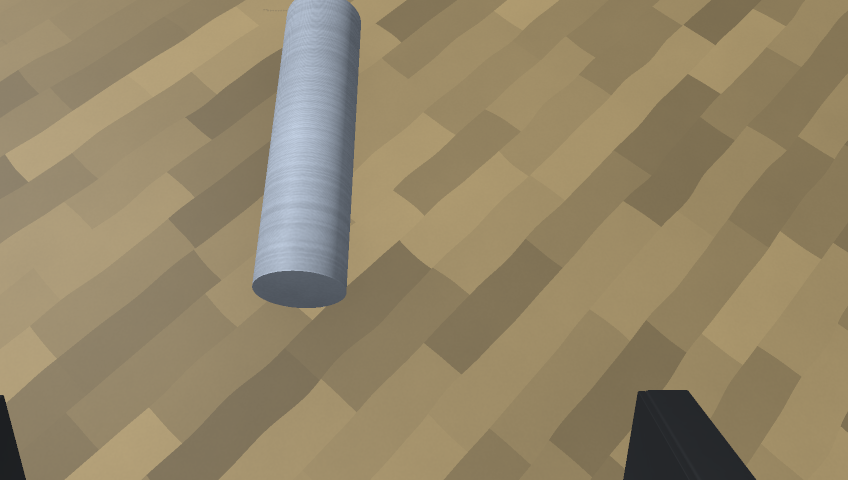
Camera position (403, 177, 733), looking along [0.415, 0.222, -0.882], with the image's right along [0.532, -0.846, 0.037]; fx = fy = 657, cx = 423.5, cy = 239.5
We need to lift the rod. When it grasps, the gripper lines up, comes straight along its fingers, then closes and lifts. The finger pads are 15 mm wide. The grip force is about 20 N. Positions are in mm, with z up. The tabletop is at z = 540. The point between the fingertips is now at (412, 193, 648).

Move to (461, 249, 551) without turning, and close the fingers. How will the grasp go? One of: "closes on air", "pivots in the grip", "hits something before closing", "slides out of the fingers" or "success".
success

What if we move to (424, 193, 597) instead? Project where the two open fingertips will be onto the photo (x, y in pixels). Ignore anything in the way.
(192, 441) and (571, 438)

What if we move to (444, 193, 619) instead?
(237, 323) and (649, 322)
